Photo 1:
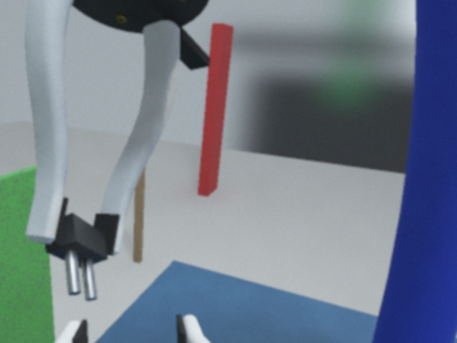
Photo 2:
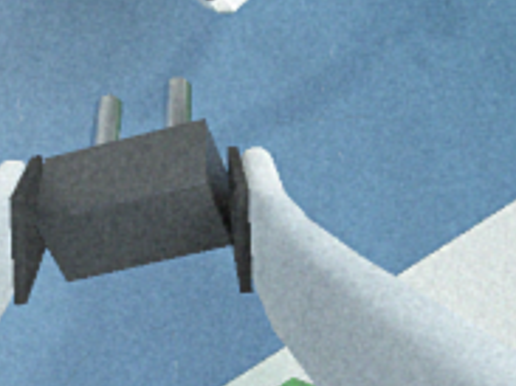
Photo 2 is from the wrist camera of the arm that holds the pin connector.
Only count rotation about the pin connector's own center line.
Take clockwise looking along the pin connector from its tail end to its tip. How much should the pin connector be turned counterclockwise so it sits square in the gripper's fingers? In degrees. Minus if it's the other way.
-16
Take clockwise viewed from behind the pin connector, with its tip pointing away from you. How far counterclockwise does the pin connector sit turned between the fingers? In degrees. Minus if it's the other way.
16
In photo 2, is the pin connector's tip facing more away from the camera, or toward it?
Away
